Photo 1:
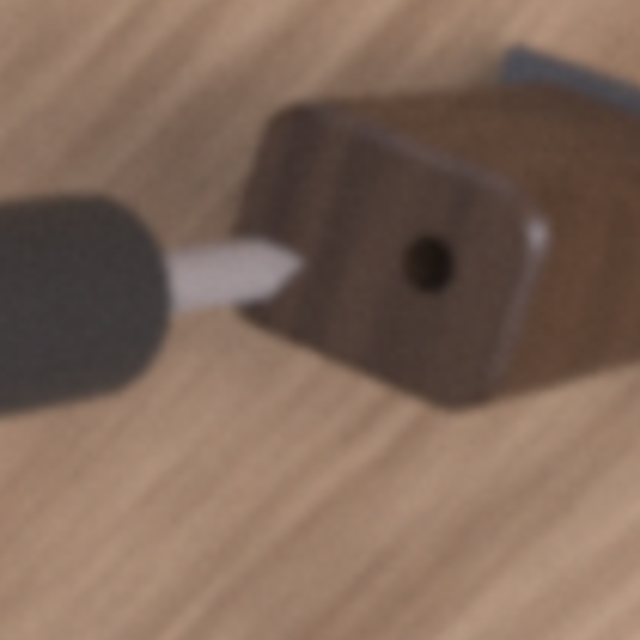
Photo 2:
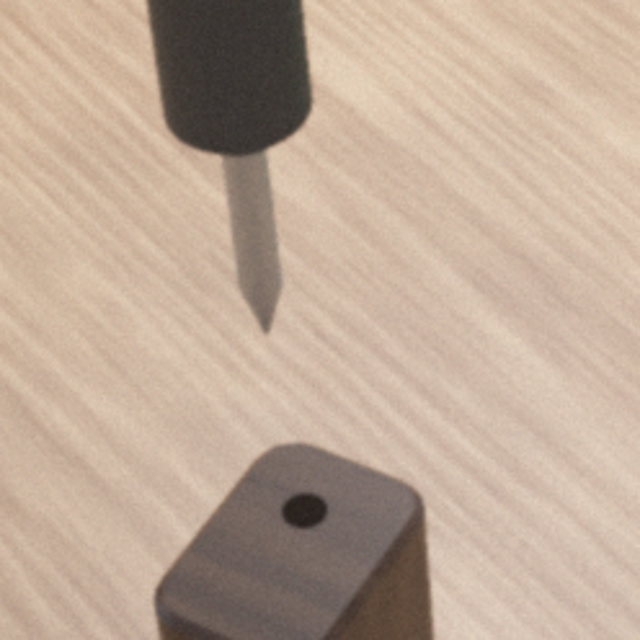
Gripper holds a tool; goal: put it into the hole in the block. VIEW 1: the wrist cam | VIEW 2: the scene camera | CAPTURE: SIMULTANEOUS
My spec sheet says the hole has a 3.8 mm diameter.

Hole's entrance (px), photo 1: [428, 264]
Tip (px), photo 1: [298, 262]
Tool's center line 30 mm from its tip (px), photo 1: [13, 306]
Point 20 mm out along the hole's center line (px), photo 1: [276, 293]
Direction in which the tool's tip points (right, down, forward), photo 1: [0.41, 0.02, 0.91]
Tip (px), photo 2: [266, 332]
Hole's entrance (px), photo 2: [304, 510]
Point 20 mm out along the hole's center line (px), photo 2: [285, 337]
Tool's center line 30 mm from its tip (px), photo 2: [229, 35]
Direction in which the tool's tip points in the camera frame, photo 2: [0.09, 0.77, 0.63]
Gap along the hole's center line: 19.3 mm
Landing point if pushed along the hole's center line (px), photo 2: [285, 498]
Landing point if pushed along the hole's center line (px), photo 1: [443, 237]

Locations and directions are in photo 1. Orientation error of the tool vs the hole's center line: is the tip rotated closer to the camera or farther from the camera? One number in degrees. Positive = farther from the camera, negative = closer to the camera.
0

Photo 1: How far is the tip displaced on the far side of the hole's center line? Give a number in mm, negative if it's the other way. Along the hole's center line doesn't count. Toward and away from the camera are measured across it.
-1.4

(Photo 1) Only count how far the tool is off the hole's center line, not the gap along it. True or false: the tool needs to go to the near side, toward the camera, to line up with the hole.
False
